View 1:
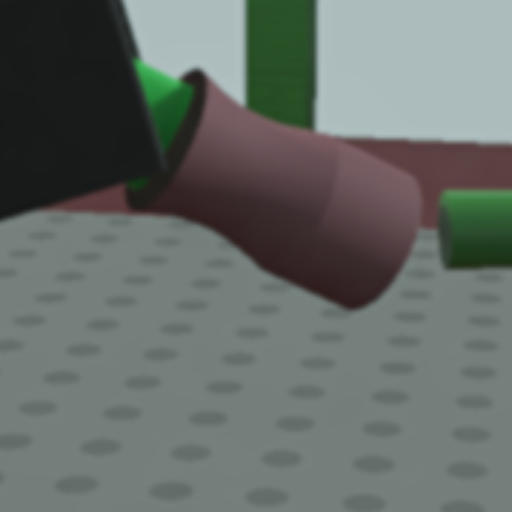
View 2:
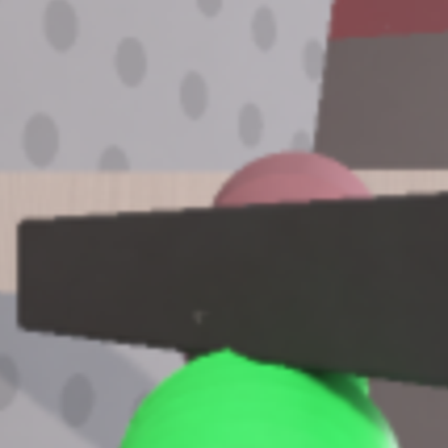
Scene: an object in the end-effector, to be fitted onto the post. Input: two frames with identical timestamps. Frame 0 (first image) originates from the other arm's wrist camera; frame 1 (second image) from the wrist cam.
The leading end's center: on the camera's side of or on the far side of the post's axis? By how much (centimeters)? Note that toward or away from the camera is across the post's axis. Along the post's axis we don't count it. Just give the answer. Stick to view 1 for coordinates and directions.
Far side, 0.23 cm
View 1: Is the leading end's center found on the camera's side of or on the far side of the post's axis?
Far side
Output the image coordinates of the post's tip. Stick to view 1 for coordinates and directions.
[444, 230]
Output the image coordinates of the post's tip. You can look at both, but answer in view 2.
[348, 261]
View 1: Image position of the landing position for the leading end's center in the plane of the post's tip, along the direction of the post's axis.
[440, 241]
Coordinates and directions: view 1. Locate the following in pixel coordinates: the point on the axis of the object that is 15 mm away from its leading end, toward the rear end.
[241, 176]
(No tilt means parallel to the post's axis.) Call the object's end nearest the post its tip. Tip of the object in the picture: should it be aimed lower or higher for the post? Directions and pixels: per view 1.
higher
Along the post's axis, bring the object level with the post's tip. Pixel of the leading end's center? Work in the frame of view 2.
[331, 236]
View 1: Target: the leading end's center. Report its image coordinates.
[379, 242]
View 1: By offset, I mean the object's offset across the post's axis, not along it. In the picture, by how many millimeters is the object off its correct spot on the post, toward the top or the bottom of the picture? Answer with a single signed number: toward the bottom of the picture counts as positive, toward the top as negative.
+1.0 mm
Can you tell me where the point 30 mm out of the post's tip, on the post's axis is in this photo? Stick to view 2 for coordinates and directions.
[115, 270]
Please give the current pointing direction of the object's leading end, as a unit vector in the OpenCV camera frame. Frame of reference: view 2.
[0.13, -0.19, 0.97]
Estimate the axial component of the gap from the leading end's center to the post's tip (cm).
0.57 cm
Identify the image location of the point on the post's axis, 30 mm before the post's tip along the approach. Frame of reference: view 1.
[110, 235]
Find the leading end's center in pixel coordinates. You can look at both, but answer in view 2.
[294, 237]
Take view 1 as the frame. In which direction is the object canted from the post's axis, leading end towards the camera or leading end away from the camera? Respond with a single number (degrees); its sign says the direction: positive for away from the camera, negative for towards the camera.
21
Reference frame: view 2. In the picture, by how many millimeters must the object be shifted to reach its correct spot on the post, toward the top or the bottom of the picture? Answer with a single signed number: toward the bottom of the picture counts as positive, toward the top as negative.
+2.0 mm
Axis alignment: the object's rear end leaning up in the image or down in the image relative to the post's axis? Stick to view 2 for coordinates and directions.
Down
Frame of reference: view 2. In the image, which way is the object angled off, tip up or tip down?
Tip up
